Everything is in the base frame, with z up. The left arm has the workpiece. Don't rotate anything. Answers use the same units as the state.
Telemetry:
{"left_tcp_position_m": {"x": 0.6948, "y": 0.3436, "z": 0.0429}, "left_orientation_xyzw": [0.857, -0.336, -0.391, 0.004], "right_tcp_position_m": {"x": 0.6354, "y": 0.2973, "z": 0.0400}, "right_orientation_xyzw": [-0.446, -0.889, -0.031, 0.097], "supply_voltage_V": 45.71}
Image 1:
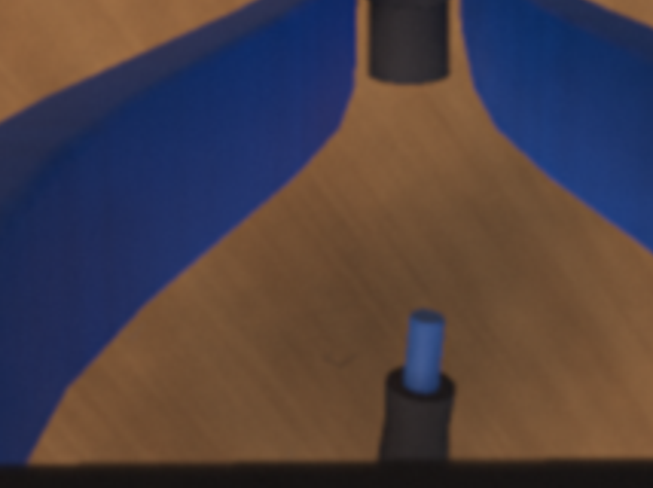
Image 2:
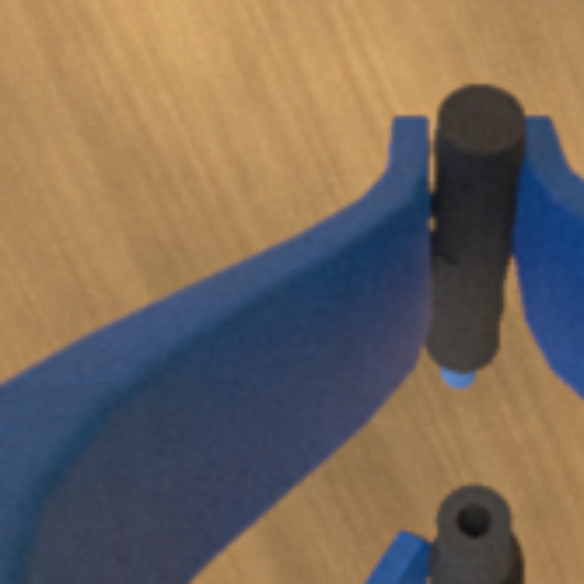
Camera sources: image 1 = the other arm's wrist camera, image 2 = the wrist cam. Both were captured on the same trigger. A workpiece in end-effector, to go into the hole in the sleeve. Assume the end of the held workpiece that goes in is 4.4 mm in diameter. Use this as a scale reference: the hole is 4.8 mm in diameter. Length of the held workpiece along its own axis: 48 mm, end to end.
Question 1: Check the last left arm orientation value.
[0.857, -0.336, -0.391, 0.004]

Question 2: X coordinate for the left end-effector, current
0.6948 m
